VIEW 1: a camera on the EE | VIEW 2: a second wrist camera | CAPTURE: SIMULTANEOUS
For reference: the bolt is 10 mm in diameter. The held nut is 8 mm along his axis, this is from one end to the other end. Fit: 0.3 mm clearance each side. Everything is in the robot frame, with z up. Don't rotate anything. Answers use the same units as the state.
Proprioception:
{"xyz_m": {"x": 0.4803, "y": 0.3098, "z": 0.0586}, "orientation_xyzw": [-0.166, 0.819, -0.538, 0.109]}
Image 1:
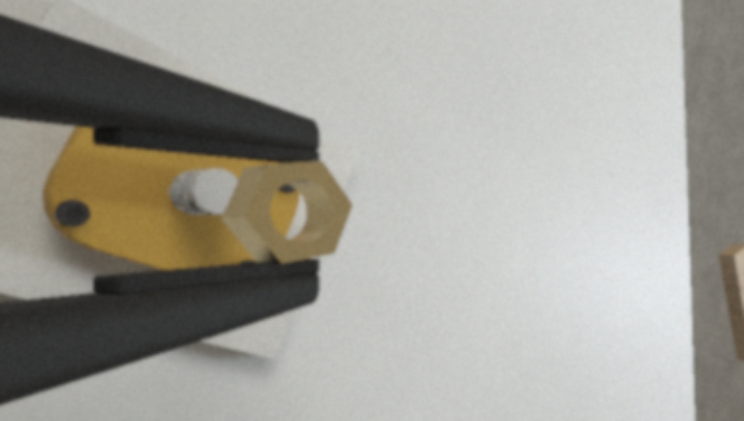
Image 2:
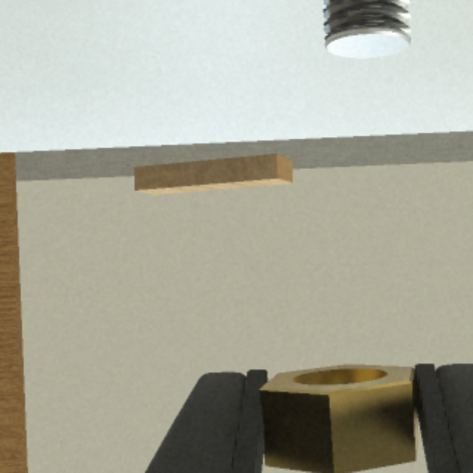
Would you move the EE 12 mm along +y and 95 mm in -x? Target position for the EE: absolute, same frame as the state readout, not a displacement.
{"x": 0.3853, "y": 0.3218, "z": 0.0586}
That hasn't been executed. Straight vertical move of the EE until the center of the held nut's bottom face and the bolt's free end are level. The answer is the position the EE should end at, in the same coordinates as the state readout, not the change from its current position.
{"x": 0.4803, "y": 0.3098, "z": 0.0223}
